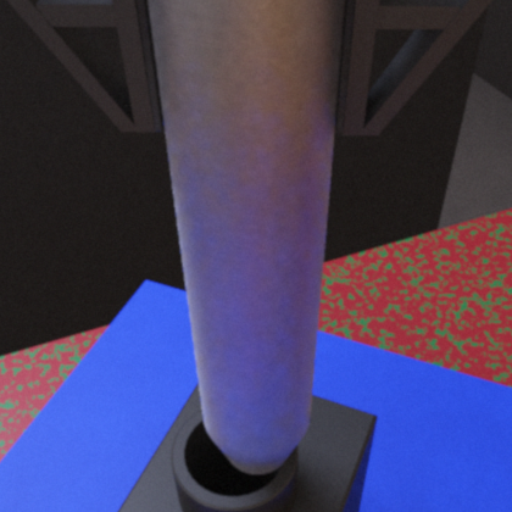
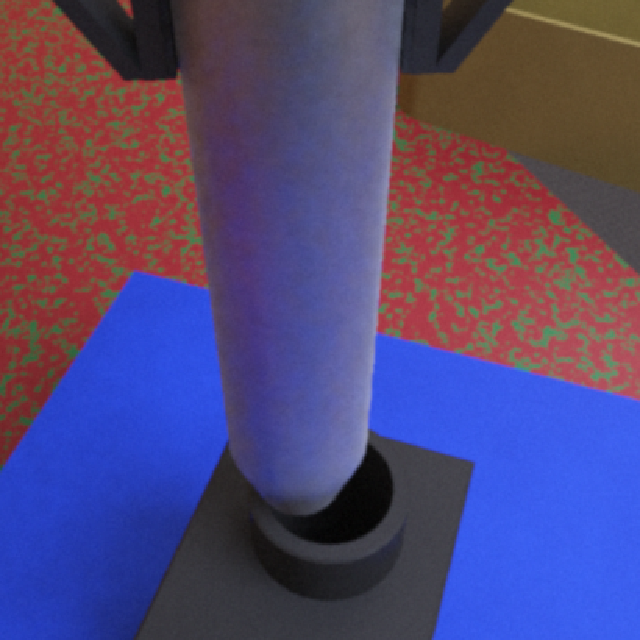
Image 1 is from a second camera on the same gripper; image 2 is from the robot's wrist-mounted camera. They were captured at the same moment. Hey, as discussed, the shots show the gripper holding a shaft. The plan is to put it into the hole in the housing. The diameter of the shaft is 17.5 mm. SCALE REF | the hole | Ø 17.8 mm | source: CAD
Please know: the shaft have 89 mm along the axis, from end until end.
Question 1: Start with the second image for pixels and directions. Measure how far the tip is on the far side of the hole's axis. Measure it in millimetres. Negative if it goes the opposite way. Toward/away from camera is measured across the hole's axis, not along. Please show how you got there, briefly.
The second image: tip at [298, 478], hole at [328, 484]
The first image: tip at [257, 445], hole at [234, 450]
Let g be the gap along the axis, d the offset away from the second image's camera, and s the offset to the right in the second image
s ≈ -4.1 mm
In the second image it looks 0.5 mm out along the axis: 0.5 g + 0.87 d + 0.03 s = 0.5
In the first image it looks 0.5 mm out along the axis: 0.54 g - 0.83 d + 0.16 s = 0.5
Solving: g = 1.7 mm, d = -0.3 mm
So: -0.3
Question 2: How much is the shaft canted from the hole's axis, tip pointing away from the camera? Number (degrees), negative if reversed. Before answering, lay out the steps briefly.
If it were straight, the shaft would be seen about 30° from end-on
It's seen about 31° from end-on
Its rear end leans 31 - 30 = 1° away from the camera, so its tip points towards the camera
So: -1
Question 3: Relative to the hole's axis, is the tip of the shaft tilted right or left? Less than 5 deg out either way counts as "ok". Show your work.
Tip at [298, 478]
50 mm back along its center line: [291, 188]
If it were straight, that would be at [296, 196]
The difference has a component of 4.8 px left
At about 10.97 px/mm, that's 4.8 / 10.97 = 0.4 mm
Its rear end leans asin(0.4 / 50) = 0° that way
So: ok
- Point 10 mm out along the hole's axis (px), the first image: [231, 417]
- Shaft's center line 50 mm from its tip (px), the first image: [252, 219]
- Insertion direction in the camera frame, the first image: [0.02, 0.70, 0.72]
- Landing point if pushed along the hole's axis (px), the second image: [298, 485]
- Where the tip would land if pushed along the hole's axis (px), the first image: [257, 451]
